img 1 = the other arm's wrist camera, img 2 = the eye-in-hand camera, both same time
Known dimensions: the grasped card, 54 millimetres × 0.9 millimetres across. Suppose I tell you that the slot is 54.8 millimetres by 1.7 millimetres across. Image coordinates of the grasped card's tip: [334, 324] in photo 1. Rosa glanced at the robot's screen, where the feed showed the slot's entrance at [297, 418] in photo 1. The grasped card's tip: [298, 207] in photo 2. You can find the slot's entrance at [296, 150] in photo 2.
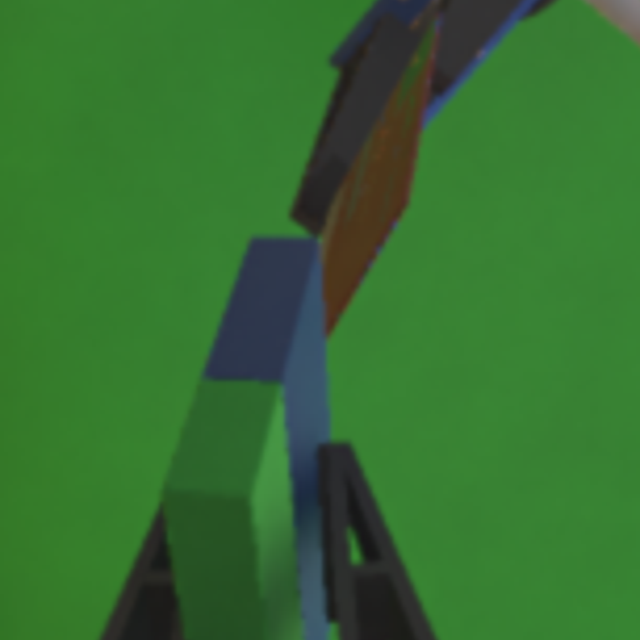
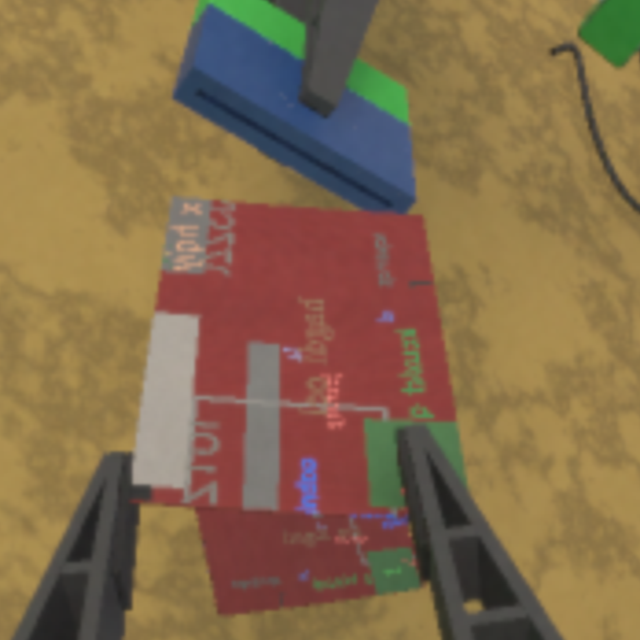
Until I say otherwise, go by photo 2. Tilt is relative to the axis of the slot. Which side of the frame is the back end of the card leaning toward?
Right
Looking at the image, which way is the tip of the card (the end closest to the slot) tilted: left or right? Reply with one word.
left
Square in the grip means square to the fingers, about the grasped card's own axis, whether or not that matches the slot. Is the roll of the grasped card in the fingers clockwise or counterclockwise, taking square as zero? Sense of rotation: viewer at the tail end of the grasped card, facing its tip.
Clockwise
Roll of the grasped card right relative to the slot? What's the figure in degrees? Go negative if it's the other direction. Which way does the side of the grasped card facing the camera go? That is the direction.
-28.2
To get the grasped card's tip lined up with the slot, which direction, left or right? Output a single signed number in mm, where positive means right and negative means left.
-1.2
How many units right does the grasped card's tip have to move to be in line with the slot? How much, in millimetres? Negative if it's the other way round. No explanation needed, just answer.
-1.2
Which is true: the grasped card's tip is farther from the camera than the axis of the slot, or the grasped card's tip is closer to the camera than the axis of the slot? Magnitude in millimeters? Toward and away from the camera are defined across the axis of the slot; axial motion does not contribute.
Closer, 2.3 mm
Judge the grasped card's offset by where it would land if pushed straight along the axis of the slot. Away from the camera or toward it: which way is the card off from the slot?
toward
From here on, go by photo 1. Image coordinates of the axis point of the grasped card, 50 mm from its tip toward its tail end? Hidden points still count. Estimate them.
[367, 185]
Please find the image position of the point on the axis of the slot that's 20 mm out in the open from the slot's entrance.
[313, 346]
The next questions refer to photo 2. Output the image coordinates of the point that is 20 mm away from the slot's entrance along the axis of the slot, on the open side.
[293, 197]
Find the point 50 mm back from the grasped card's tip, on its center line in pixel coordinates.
[299, 363]
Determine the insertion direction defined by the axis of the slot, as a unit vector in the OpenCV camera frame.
[-0.03, -0.44, 0.90]
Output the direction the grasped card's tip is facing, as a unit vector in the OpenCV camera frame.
[-0.07, -0.44, 0.89]
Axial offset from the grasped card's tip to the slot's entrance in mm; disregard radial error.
27.3 mm
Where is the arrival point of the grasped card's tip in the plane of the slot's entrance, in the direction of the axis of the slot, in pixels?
[302, 142]
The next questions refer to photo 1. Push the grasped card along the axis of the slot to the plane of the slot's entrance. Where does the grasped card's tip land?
[313, 419]
